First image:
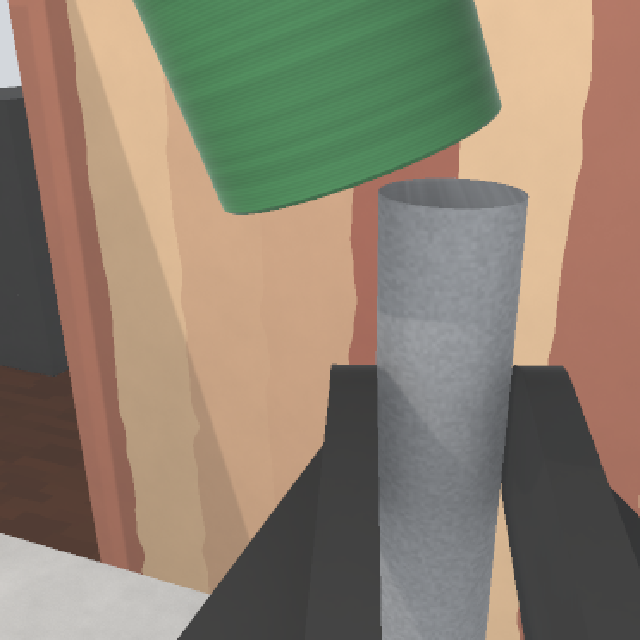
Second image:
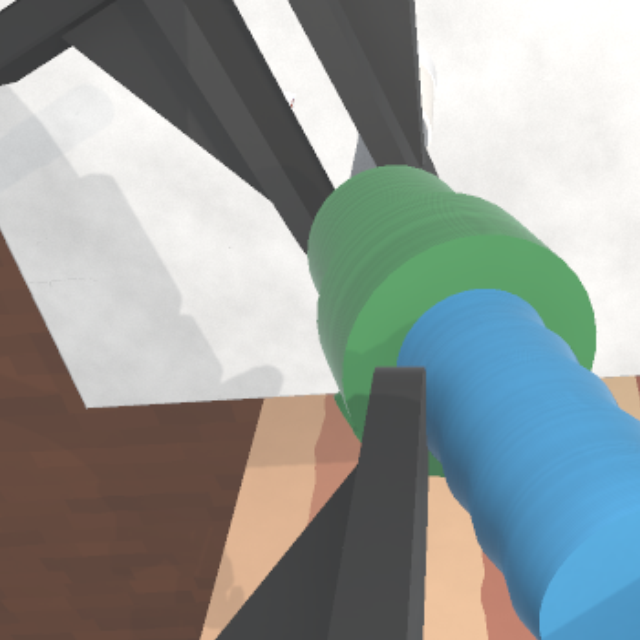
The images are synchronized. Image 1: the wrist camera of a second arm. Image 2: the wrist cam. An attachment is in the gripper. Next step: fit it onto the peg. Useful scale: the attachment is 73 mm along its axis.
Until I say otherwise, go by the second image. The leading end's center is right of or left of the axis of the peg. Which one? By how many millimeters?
right, 2 mm
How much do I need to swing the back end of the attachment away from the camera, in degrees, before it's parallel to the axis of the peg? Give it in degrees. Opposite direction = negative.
12
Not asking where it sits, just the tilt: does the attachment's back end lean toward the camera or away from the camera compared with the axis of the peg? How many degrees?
toward, 12°
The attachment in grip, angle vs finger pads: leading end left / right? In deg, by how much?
left, 18°
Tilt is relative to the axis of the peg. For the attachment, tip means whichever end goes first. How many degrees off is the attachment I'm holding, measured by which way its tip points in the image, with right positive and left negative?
-16°
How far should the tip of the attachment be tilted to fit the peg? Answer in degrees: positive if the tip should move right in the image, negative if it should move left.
+16°
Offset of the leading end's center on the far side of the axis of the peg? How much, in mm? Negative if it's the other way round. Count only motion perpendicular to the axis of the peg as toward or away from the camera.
-11
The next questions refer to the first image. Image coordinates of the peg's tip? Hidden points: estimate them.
(453, 192)
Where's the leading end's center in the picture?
(360, 157)
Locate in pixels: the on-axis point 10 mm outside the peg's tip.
(460, 71)
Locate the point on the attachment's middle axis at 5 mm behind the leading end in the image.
(338, 93)
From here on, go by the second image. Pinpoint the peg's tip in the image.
(371, 300)
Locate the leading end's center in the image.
(391, 250)
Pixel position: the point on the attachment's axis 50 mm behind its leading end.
(523, 433)
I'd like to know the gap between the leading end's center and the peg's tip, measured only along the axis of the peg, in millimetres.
4 mm
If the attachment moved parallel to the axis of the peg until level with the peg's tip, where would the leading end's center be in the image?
(393, 236)
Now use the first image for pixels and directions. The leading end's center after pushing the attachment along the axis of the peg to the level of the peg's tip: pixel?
(360, 209)
